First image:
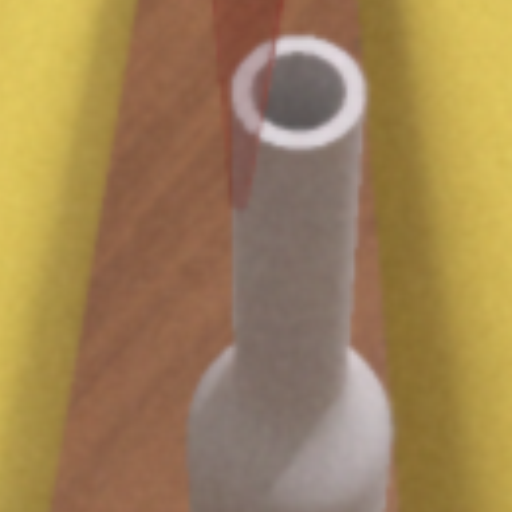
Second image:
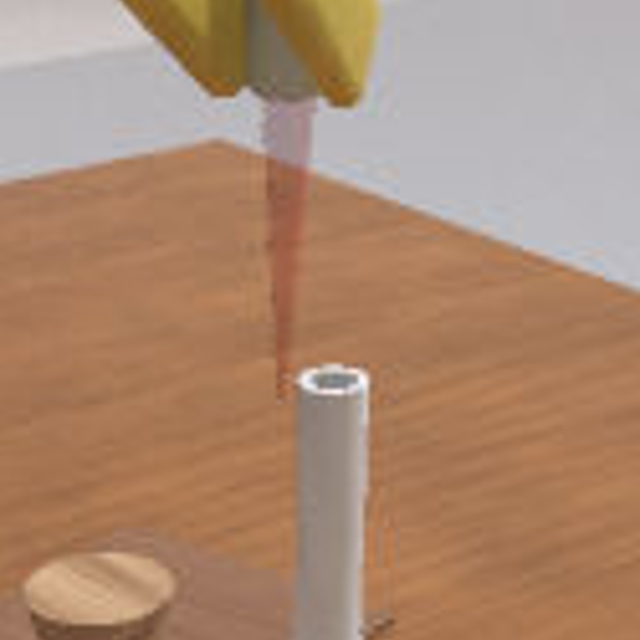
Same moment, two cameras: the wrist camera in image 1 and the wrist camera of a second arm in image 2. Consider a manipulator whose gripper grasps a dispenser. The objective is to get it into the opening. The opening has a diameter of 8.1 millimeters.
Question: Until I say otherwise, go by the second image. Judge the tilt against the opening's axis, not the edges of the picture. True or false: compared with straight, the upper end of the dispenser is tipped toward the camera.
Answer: True
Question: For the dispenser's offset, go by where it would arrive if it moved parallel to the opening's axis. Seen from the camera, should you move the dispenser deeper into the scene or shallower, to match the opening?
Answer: Deeper
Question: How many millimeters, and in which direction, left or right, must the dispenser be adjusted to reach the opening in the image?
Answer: 8.1 mm, right
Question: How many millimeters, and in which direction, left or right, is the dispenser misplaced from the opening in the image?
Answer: 8.1 mm, left
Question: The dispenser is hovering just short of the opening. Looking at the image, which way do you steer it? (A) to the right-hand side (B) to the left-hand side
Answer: A
